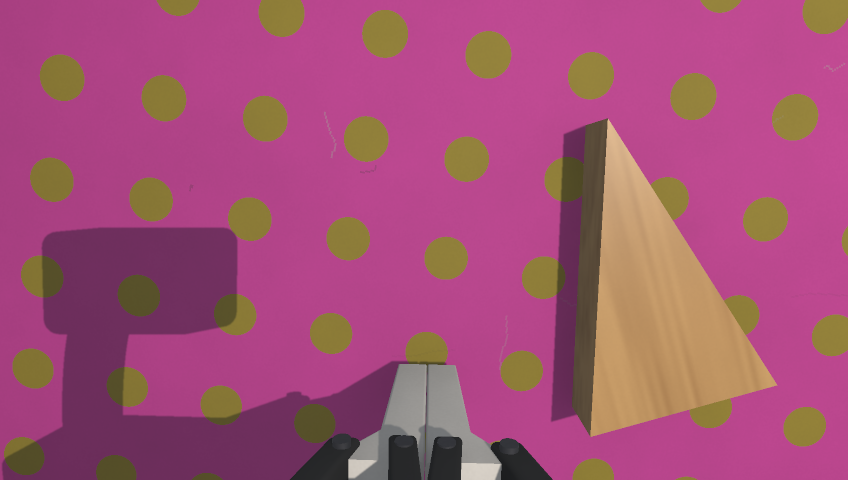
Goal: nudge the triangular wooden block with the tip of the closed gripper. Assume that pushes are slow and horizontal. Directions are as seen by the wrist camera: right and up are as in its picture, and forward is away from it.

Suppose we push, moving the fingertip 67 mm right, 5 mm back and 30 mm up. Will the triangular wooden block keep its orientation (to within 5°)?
Yes.
